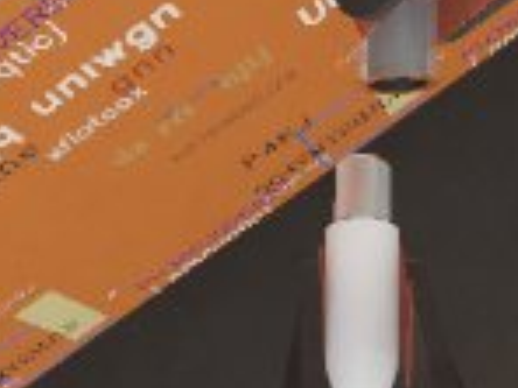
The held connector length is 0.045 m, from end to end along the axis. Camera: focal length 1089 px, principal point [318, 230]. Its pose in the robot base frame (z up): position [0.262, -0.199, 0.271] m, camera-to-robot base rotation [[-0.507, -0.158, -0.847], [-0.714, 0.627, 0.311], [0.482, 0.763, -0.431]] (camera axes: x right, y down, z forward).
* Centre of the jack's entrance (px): [397, 84]
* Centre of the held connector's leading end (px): [362, 160]
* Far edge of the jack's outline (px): [397, 91]
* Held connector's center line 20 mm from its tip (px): [362, 263]
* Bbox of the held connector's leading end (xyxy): [343, 153, 381, 168]
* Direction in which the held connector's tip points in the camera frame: [0.02, -0.93, 0.35]
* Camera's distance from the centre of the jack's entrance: 19.7 cm
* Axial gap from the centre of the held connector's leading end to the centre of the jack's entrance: 12.5 mm
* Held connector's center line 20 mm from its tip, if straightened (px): [364, 269]
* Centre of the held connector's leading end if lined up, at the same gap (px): [399, 153]
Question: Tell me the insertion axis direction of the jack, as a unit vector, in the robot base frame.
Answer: [0.08, -0.58, -0.81]
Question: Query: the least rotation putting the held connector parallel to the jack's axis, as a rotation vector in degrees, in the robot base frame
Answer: [-6, -12, 8]
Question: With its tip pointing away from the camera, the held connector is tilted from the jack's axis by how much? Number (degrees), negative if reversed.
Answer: 15
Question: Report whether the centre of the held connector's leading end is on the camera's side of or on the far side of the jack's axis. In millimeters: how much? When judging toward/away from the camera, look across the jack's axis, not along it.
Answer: Unclear from this view: probably between 5.0 mm to the far side and 17.0 mm to the far side. I'd look again from closer, or from another side.
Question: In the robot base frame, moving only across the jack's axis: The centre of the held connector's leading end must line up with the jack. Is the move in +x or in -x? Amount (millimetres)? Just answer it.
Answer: 3.3 mm +x
